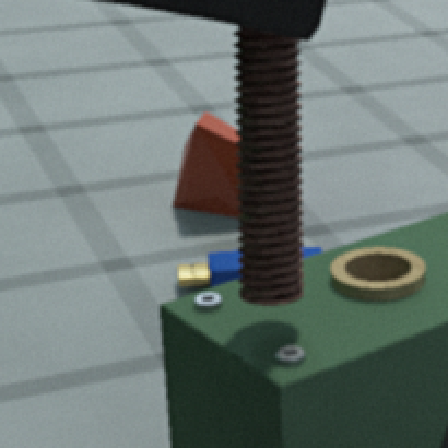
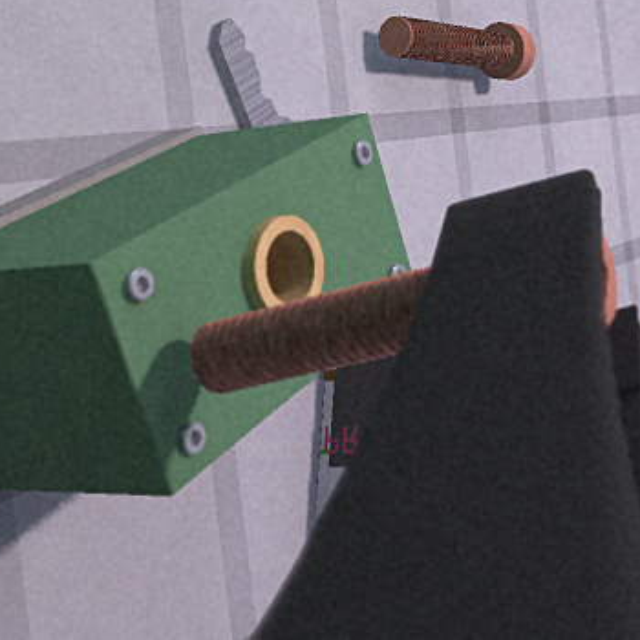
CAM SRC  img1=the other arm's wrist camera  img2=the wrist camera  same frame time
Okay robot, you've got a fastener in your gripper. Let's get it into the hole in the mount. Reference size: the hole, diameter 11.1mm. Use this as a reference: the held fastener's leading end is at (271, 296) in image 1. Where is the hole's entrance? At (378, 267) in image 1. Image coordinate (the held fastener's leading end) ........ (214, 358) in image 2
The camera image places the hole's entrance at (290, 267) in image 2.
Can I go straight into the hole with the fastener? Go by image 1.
Not yet. Tilt the fastener's back end 10 degrees nearer to the camera, pivoting on its tip. Move the fastener 16.8 mm to the right and 15.8 mm further from the camera. Then push it straight in.
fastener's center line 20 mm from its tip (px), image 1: (269, 169)
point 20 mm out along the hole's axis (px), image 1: (377, 155)
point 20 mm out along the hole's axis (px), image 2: (401, 259)
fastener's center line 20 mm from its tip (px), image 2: (337, 328)
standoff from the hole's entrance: 3.2 mm
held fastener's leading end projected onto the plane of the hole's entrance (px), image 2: (196, 358)
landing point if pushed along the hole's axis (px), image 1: (272, 315)
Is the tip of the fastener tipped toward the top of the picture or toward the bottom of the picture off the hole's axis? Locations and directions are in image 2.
down
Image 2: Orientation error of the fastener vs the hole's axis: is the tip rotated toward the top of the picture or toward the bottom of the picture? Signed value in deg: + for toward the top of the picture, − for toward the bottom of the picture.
-9
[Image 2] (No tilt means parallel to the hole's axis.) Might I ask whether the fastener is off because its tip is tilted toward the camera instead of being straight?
Yes
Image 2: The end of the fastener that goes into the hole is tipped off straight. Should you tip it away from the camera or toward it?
away
